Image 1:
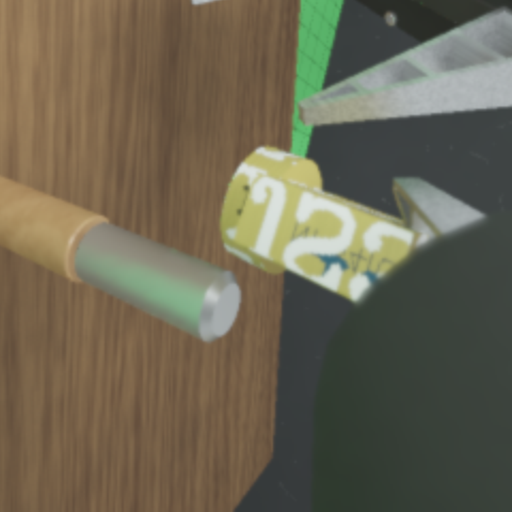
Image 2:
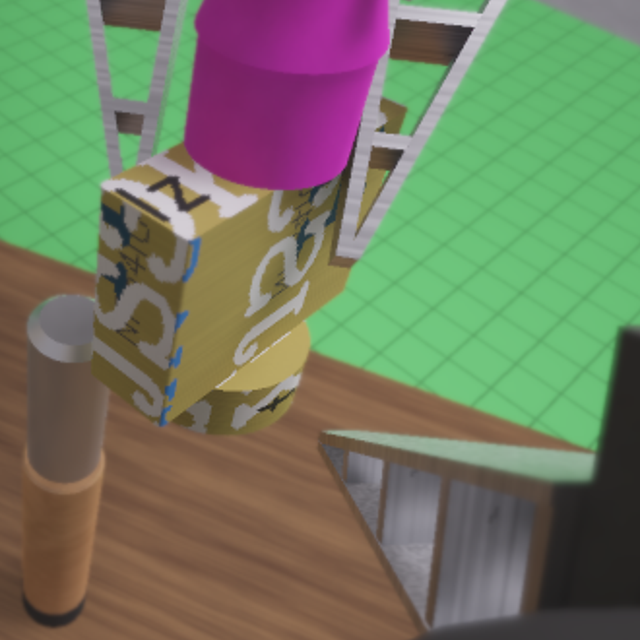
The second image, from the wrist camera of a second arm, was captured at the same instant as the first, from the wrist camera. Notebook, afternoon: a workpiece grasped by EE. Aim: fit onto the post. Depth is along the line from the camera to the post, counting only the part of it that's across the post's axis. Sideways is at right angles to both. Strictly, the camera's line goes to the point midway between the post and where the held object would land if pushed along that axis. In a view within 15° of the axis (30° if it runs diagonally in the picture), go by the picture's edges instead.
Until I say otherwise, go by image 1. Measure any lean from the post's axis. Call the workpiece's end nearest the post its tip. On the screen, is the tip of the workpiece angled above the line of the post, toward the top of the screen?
Yes
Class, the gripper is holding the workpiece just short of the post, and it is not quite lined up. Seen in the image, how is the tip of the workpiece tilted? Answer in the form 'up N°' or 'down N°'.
up 5.0°
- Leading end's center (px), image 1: [254, 200]
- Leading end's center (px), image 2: [214, 374]
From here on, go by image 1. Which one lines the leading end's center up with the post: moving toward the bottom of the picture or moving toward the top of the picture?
Down
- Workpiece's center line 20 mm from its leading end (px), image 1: [336, 234]
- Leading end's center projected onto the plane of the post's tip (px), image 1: [240, 195]
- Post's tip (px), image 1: [226, 309]
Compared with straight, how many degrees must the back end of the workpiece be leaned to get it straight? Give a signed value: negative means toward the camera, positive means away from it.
+1.7°
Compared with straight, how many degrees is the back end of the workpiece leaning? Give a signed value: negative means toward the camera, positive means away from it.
-1.7°
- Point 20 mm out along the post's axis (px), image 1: [309, 345]
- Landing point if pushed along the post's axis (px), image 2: [209, 388]
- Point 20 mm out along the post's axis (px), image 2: [79, 227]
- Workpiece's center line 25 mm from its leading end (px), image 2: [243, 242]
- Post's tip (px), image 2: [73, 319]
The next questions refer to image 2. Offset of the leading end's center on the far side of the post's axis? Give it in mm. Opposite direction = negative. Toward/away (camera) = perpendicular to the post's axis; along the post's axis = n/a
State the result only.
-9.4
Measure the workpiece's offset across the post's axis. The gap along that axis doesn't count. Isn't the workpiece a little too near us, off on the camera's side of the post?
Yes
